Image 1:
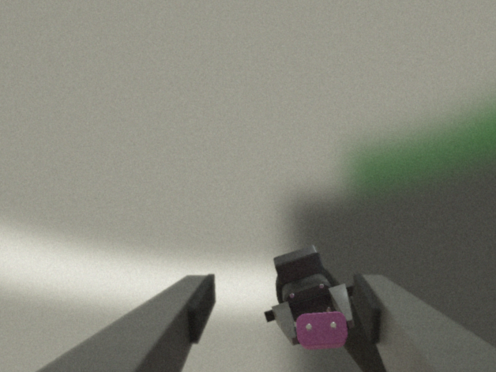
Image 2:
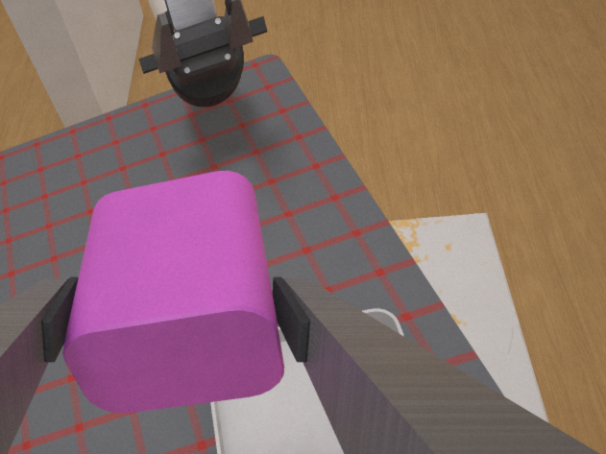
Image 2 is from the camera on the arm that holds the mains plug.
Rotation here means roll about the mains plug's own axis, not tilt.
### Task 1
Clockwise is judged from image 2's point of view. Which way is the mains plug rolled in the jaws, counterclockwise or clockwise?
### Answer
counterclockwise

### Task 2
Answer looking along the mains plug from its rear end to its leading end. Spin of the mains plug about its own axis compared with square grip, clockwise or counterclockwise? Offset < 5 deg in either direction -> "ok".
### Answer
counterclockwise

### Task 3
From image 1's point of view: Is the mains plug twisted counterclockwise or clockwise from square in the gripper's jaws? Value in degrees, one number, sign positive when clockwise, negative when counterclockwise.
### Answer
13

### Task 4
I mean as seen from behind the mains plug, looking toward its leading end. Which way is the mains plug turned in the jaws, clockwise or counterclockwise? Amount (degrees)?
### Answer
counterclockwise, 13 deg
